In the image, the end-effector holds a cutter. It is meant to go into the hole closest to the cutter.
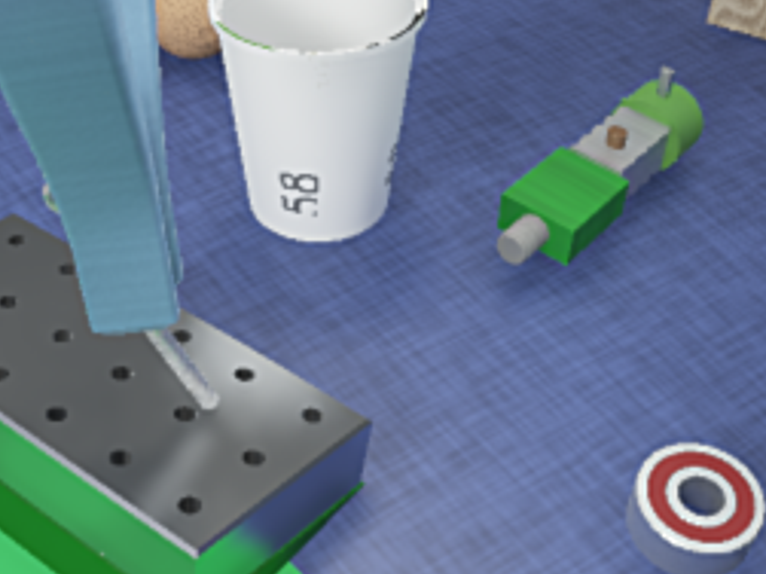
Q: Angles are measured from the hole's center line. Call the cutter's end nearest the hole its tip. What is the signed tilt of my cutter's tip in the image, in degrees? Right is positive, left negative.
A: 27.8°
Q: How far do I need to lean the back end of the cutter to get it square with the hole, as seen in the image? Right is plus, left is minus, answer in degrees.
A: 27.8°
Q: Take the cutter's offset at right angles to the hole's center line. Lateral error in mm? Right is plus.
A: 4.9 mm
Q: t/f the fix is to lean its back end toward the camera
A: false
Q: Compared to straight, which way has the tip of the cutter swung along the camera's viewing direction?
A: Away from the camera
